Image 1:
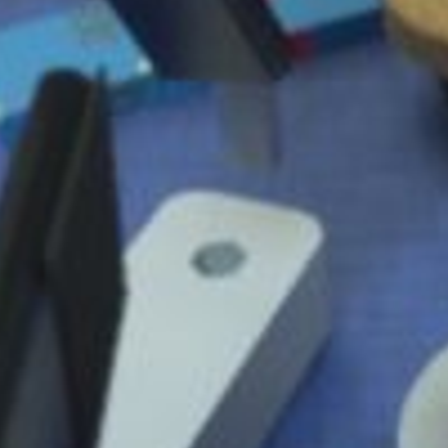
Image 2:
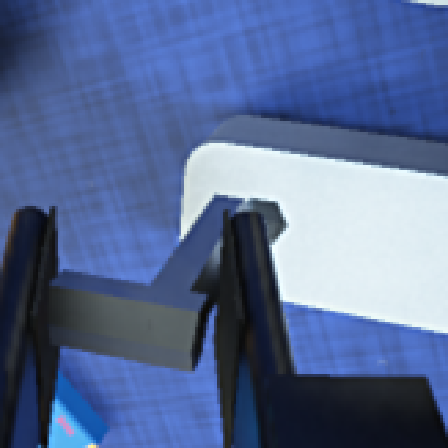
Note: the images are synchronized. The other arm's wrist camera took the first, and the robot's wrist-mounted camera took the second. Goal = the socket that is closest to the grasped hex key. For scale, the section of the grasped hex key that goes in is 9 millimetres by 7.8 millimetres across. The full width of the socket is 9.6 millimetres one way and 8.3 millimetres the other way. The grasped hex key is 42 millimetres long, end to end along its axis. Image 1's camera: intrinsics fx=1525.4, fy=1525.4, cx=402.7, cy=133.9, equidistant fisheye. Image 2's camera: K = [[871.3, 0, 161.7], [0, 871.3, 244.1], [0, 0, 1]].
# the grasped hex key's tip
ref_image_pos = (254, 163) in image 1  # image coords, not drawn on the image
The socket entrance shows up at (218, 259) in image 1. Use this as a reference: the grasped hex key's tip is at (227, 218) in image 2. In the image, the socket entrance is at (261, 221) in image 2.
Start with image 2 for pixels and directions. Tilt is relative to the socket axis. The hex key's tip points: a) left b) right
a
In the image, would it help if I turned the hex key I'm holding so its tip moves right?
Yes
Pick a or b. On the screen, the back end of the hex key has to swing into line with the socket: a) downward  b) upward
a
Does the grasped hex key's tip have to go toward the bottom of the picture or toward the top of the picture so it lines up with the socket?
down
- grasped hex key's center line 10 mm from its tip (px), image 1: (247, 108)
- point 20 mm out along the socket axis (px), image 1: (202, 155)
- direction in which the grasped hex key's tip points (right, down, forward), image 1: [0.03, 0.77, 0.64]
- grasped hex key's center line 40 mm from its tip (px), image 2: (156, 337)
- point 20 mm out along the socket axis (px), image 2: (233, 267)
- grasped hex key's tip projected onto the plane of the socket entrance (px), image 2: (255, 179)
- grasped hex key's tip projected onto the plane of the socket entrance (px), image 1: (267, 262)
